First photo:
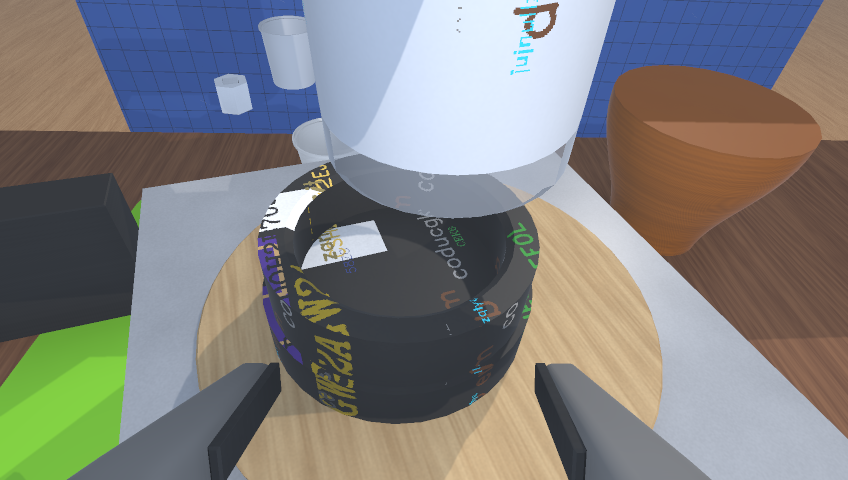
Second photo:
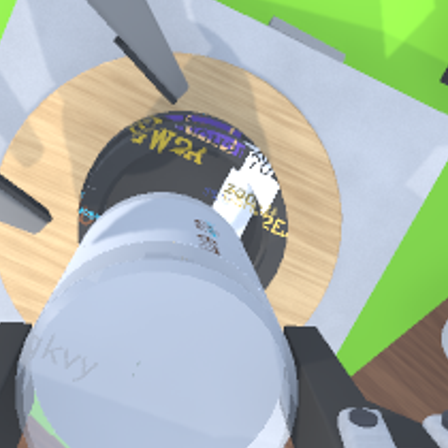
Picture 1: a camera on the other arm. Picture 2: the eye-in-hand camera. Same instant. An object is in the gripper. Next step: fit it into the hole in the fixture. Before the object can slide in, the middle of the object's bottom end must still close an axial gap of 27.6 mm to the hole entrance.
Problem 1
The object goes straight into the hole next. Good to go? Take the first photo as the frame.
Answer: No. Tilt the object's rear end 2 deg right and 3 deg to the far side, pivoting on its leading end. Shift the object 10.2 mm left. Then push it straight in.
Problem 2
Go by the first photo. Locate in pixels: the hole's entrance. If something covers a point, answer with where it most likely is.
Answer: (401, 226)
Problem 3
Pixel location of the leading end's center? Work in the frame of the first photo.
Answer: (447, 141)
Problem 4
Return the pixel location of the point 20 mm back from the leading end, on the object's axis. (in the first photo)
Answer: (451, 60)
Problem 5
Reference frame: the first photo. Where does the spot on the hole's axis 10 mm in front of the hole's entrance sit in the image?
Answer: (402, 197)
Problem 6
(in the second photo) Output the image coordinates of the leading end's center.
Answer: (161, 276)
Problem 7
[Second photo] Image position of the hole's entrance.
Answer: (182, 231)
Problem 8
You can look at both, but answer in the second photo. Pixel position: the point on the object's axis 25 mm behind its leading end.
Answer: (160, 302)
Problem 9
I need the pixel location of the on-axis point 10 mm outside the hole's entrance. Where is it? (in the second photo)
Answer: (183, 240)
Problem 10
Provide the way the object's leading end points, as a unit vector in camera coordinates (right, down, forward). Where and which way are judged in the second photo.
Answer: [0.00, -0.15, 0.99]
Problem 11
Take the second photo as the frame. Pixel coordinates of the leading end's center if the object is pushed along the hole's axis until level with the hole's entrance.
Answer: (161, 249)
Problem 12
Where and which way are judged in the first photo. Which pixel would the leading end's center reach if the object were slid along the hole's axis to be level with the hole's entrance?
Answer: (438, 228)
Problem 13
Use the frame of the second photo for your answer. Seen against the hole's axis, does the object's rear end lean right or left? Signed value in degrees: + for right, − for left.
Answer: 0
